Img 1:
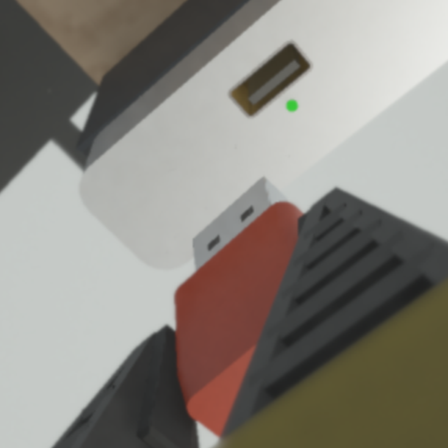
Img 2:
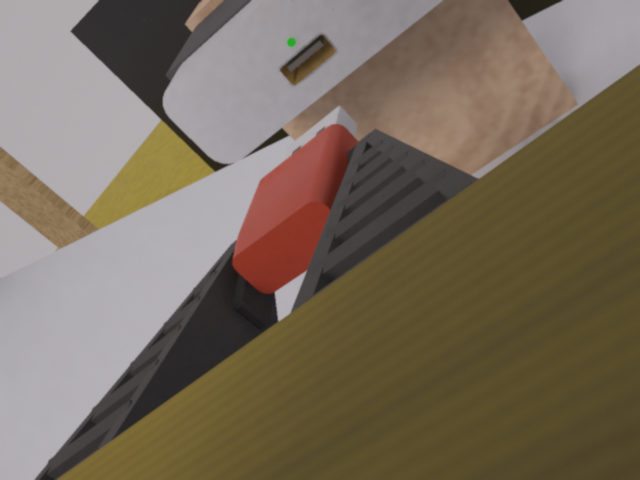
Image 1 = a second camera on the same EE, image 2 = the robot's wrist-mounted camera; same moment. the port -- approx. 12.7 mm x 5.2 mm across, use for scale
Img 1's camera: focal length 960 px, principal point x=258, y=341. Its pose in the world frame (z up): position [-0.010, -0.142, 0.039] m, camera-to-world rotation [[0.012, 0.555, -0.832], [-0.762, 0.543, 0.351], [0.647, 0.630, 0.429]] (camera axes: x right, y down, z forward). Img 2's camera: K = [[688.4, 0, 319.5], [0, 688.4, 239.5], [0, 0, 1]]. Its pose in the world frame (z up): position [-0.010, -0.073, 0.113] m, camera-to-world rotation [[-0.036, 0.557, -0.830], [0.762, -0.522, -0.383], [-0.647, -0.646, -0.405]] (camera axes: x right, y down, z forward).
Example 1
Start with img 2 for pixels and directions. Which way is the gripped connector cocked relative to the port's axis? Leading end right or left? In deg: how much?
5° right
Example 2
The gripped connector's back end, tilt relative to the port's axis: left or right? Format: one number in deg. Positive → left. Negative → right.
5
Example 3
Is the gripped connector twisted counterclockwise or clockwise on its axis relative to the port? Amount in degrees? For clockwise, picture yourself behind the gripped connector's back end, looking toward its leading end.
2° counterclockwise
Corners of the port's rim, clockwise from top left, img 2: x=278, y=69, x=321, y=33, x=337, y=51, x=294, y=86
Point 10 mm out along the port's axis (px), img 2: x=305, y=76
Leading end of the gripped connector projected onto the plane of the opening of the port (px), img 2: x=328, y=49
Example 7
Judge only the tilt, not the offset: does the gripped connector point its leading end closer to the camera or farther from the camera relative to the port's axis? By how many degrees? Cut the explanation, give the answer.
1° closer
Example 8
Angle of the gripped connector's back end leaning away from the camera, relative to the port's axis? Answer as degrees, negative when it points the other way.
1
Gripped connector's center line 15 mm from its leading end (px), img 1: x=250, y=280
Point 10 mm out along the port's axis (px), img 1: x=271, y=102
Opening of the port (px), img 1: x=270, y=80
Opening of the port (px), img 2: x=307, y=60
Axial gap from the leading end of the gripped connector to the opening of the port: 44 mm
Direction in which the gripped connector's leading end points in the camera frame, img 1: [-0.10, -0.55, 0.83]
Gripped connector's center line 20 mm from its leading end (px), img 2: x=305, y=196
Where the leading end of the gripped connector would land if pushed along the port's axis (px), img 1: x=240, y=95
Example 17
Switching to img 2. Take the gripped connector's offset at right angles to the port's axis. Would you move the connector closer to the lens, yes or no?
No
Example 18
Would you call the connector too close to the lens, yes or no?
Yes
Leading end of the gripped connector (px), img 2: x=322, y=135
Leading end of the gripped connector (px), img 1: x=239, y=219
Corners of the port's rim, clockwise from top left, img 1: x=229, y=93, x=290, y=41, x=312, y=66, x=250, y=117
